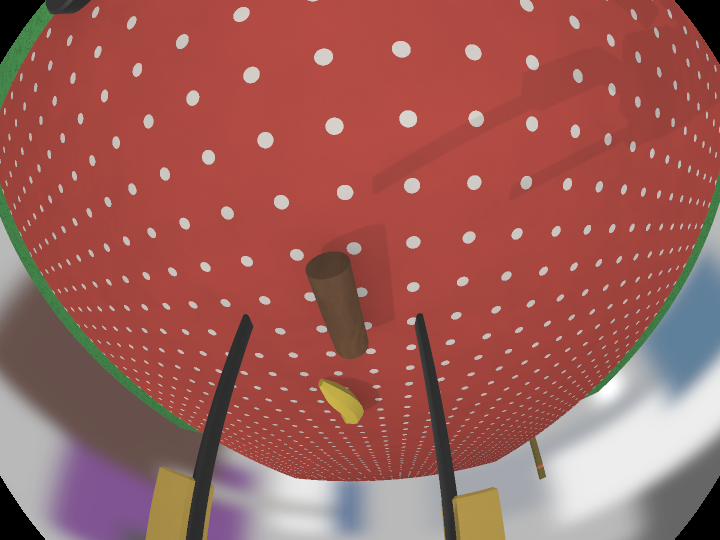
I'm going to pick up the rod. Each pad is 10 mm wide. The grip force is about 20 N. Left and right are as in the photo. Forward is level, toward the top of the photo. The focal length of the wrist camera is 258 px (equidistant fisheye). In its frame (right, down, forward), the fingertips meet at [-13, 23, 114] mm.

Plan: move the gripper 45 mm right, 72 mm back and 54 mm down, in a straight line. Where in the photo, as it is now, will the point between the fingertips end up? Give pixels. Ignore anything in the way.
[398, 328]

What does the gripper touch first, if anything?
The rod

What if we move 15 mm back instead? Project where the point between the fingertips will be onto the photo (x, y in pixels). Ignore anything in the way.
[332, 341]

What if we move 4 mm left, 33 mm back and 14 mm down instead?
[330, 340]

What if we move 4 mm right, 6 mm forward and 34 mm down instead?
[341, 266]
